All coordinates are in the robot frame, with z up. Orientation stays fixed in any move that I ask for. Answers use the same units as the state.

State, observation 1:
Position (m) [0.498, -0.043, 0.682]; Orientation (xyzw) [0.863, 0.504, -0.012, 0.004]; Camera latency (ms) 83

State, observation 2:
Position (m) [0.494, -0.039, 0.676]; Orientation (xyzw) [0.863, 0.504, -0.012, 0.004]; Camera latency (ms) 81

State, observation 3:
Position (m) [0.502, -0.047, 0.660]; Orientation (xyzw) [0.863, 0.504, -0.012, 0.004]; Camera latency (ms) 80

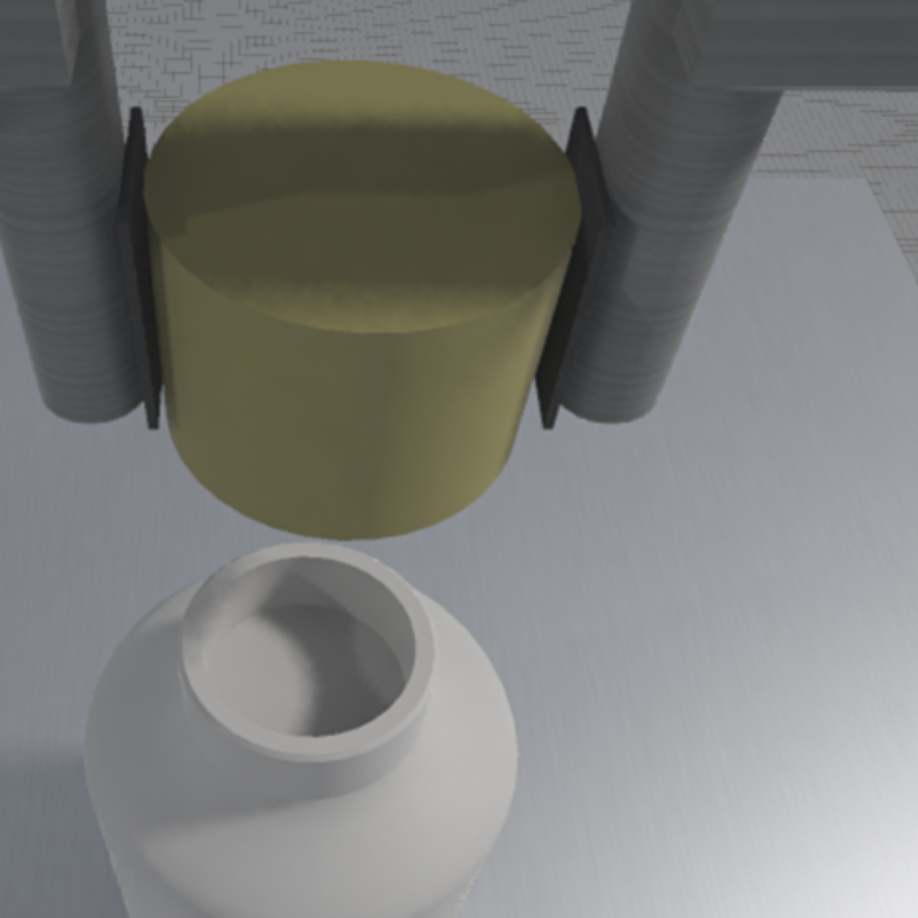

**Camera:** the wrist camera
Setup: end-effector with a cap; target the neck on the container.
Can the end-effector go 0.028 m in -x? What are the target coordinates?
[0.474, -0.047, 0.660]
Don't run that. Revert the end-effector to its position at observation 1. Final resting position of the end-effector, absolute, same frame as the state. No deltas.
[0.498, -0.043, 0.682]
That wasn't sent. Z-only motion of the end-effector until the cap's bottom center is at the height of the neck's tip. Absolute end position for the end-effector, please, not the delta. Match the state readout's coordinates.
[0.502, -0.047, 0.628]
